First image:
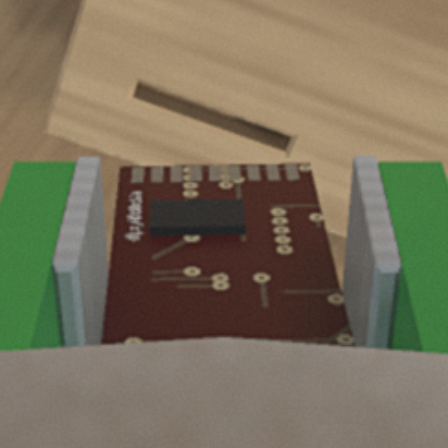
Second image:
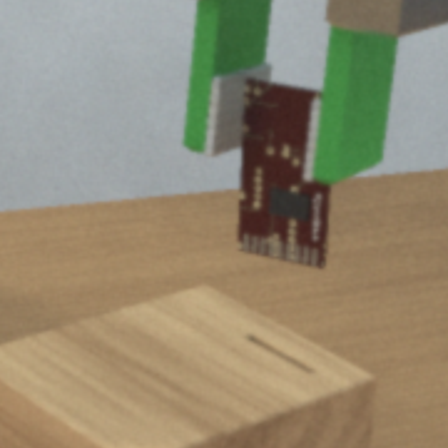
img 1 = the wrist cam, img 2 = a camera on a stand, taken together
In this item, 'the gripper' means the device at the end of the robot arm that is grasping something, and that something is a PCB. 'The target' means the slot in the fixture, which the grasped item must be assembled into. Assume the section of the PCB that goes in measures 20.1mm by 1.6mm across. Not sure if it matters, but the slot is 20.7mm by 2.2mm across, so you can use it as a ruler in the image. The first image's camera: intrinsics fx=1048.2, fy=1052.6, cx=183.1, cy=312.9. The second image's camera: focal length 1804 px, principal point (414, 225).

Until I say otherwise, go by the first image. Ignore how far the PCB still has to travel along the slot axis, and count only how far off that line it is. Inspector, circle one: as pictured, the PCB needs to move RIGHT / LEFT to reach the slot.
Left
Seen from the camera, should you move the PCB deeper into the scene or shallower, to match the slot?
Deeper
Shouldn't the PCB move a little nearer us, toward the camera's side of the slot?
No
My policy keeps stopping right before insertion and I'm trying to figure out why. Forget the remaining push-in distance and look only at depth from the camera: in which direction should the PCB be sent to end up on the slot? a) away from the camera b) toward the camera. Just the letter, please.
a
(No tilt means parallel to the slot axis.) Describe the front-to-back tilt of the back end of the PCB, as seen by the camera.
Leaning away from the camera
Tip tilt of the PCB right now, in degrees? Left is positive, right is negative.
+3°
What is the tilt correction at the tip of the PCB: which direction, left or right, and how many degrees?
Right, 3°
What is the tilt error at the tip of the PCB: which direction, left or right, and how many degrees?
Left, 3°
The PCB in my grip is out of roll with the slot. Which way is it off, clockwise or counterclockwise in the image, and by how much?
Counterclockwise, by 20°.
